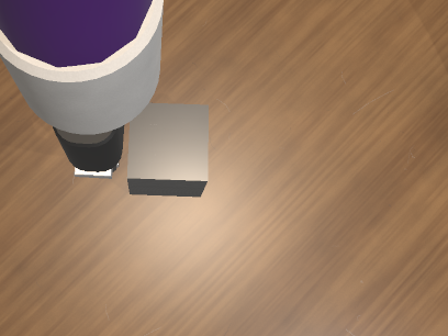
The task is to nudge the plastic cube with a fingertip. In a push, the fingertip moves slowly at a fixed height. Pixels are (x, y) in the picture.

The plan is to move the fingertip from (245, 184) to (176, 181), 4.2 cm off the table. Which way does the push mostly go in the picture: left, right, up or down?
left

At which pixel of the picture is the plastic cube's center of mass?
(167, 151)

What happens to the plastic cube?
It slides, and turns clockwise by about 25° (seen from above).
